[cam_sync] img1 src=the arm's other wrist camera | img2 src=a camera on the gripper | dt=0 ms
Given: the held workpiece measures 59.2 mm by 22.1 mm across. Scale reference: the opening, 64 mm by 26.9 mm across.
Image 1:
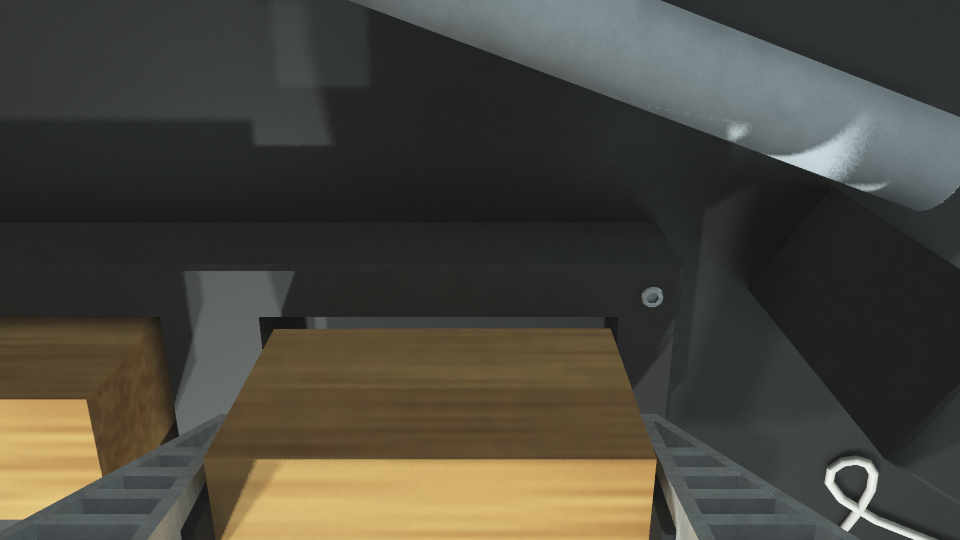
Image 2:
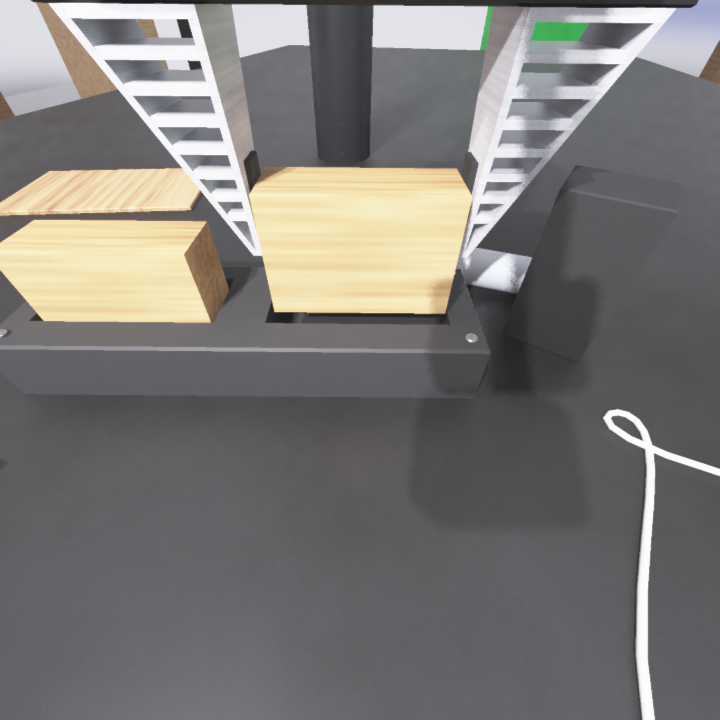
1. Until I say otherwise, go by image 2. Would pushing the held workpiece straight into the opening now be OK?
Yes. It's lined up and straight, so push it straight in.
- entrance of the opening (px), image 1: (439, 383)
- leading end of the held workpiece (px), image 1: (443, 383)
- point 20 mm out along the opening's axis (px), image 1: (434, 445)
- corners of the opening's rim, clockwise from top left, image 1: (258, 316), (618, 316), (609, 445), (273, 445)
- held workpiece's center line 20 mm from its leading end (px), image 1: (438, 447)
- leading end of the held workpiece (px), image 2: (360, 293)
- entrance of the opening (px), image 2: (358, 300)
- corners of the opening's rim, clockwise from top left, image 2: (278, 279), (438, 280), (450, 324), (264, 323)
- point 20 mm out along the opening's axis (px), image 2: (358, 250)
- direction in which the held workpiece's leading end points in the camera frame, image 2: [-0.01, 0.69, 0.72]
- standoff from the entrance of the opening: 2 mm
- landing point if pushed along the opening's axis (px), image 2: (360, 298)
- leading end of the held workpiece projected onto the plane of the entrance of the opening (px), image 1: (443, 378)
